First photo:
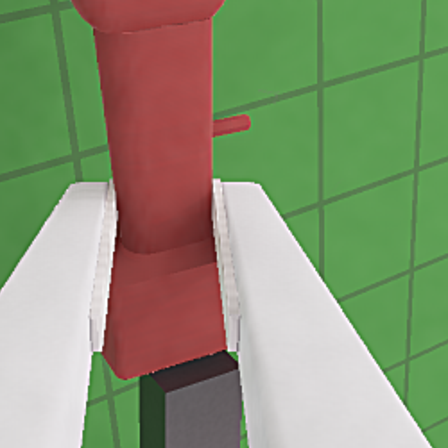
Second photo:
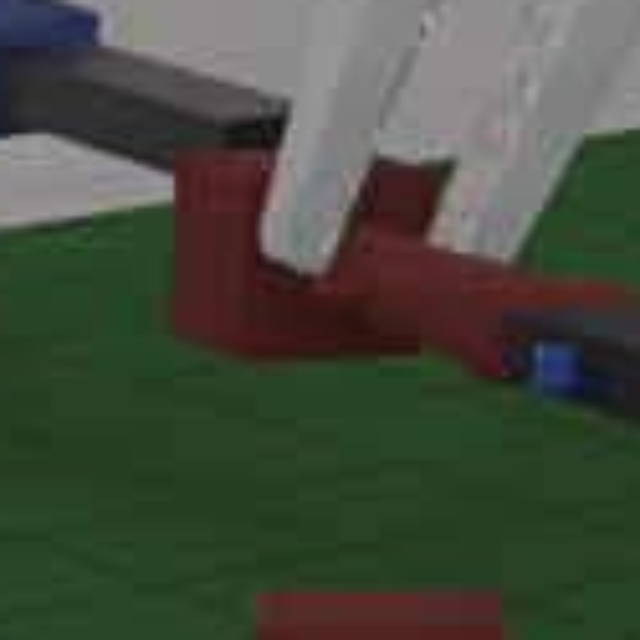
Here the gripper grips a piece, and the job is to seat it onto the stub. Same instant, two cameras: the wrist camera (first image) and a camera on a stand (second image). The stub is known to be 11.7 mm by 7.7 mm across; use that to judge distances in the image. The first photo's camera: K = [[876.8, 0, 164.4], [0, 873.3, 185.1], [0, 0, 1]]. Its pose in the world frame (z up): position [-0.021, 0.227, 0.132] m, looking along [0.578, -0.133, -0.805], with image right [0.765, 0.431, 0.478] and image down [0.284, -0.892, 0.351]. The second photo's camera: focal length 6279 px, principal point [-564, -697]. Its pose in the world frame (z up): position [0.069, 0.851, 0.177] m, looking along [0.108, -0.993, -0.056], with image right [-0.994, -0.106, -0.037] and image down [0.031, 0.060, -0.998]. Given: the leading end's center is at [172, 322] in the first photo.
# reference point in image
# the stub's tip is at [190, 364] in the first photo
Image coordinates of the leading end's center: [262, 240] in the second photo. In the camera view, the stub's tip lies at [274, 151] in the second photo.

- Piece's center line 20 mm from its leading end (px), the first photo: [164, 195]
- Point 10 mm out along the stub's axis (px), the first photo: [191, 300]
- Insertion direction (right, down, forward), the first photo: [0.00, 0.92, 0.40]
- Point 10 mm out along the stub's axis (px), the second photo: [323, 166]
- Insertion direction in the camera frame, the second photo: [-0.40, -0.04, 0.92]
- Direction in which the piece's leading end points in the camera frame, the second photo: [-0.45, -0.05, 0.89]
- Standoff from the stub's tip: 0.9 mm
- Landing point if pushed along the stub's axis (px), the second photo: [258, 239]
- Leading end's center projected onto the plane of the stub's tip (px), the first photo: [172, 327]
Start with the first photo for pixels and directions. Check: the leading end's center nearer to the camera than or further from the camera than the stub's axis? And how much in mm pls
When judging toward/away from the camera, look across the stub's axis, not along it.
9.0 mm further
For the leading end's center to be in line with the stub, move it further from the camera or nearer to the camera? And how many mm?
9.0 mm nearer
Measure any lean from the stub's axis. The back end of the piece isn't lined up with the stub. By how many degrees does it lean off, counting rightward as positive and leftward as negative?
-3°
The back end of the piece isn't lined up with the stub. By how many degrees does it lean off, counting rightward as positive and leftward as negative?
-3°
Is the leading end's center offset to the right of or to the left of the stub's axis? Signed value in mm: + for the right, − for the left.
-2.5
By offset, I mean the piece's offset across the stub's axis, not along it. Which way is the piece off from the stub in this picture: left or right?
left
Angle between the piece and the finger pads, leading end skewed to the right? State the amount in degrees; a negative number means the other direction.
3
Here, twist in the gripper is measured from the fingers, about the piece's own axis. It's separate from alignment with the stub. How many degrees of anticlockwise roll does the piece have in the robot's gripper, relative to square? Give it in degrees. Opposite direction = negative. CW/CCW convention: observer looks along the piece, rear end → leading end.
23
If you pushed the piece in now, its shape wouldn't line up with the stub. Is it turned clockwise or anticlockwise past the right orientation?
It's turned clockwise past it.
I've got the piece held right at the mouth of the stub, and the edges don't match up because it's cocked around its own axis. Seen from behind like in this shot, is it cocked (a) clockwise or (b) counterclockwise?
a
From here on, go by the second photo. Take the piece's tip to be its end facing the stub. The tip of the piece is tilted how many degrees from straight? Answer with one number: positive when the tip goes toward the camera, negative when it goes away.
+3°
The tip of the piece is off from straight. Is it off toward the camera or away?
toward
